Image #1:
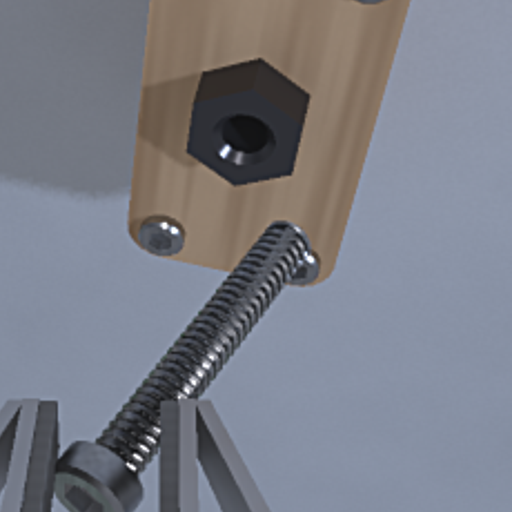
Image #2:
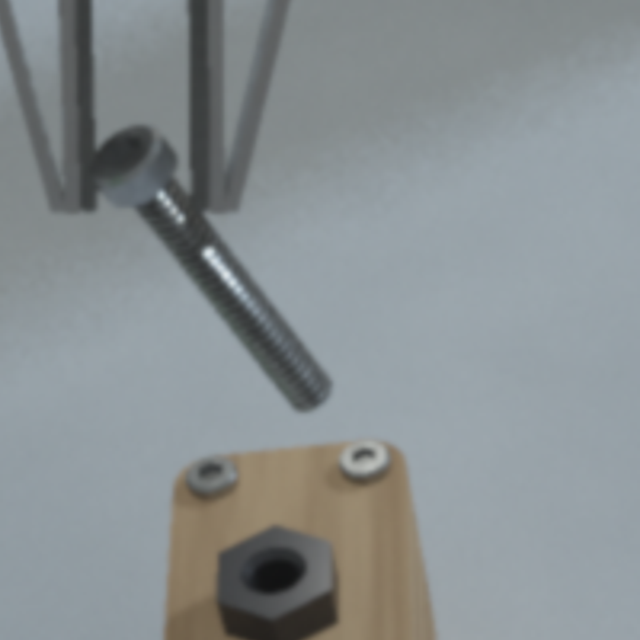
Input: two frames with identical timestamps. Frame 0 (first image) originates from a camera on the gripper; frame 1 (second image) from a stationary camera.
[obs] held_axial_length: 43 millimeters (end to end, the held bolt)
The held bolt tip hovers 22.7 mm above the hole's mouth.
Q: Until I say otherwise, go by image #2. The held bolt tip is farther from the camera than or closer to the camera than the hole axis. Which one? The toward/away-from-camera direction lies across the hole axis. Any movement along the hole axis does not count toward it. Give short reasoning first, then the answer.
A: Image #2: tip at (313, 395), hole at (273, 570)
Image #1: tip at (290, 238), hole at (243, 139)
Let g be the gap along the axis, d the offset away from image #2's camera, and s the offset to the right in image #2
s ≈ 9.4 mm
In image #2 it looks 19.7 mm out along the axis: 0.71 g + 0.7 d - 0.01 s = 19.7
In image #1 it looks 9.6 mm out along the axis: 0.66 g - 0.74 d - 0.16 s = 9.6
Solving: g = 22.7 mm, d = 5.2 mm
Final answer: farther
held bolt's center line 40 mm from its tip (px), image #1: (99, 481)
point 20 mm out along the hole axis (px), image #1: (216, 246)
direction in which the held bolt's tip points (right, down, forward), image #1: [0.53, -0.68, 0.51]
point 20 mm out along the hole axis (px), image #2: (246, 455)
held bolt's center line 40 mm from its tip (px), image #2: (136, 169)
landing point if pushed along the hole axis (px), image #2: (340, 526)
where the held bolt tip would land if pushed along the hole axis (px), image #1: (316, 113)
